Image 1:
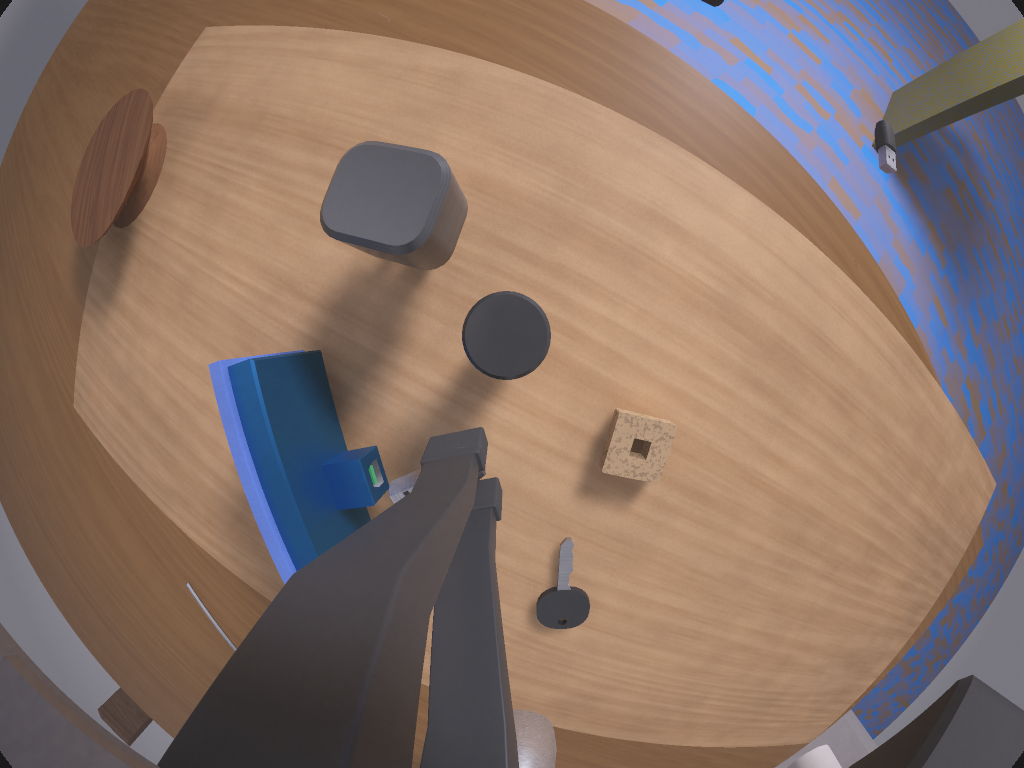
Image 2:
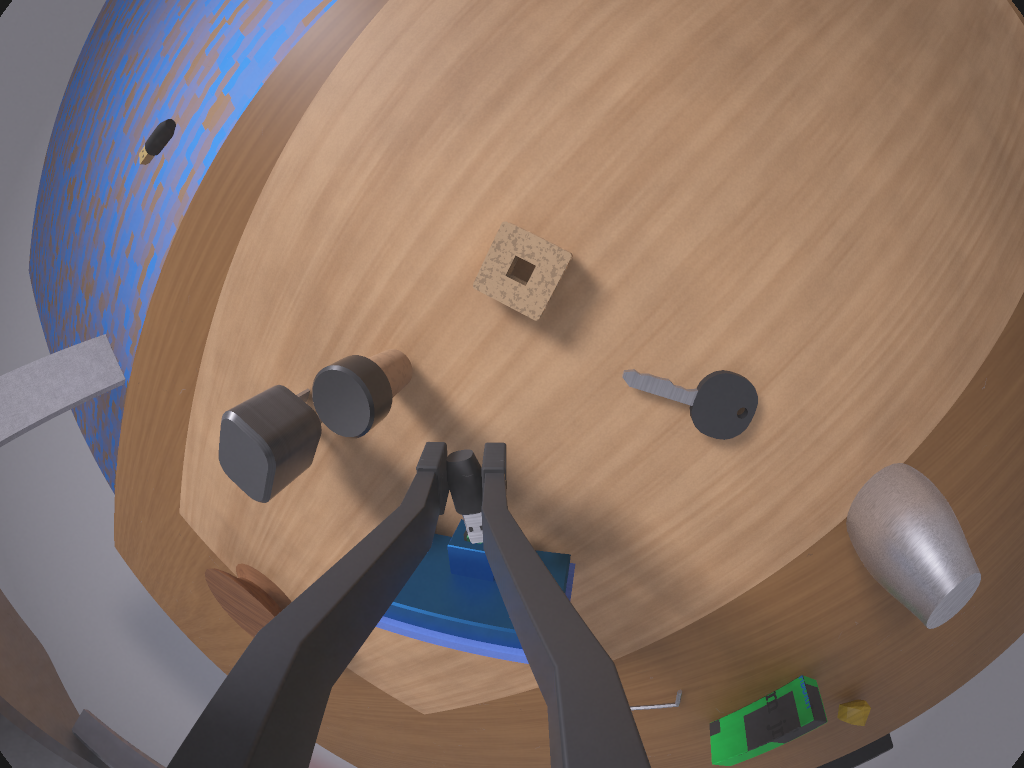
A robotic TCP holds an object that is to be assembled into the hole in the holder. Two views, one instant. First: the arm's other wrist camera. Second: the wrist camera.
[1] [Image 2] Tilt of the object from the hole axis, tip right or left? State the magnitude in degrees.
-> 10° right

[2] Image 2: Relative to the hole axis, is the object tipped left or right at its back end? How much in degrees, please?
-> 10° left

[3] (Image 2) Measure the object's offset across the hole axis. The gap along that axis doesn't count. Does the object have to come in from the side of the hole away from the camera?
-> No

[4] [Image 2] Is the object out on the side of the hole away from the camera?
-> No

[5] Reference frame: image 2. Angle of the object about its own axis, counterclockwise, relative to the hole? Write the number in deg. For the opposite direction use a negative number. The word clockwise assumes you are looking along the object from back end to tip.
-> 12

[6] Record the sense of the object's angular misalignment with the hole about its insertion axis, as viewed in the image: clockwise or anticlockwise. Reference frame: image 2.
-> anticlockwise

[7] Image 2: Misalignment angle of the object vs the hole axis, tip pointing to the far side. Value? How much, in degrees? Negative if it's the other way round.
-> -8
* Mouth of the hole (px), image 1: x=375, y=474
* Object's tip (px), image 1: x=395, y=497
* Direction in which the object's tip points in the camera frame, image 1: [-0.91, 0.42, 0.03]
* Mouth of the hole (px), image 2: x=475, y=535
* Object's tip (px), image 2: x=481, y=536
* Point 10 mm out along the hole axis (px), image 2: x=474, y=513
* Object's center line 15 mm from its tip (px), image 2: x=470, y=497
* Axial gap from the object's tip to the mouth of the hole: 9.3 mm
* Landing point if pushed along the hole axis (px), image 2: x=482, y=556
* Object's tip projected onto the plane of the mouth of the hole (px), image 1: x=369, y=500

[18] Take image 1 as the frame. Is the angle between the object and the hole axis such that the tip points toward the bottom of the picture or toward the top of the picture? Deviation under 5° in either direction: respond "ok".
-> Down

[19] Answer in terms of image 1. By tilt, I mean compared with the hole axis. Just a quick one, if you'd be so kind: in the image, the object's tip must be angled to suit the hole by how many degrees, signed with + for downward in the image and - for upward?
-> -13°
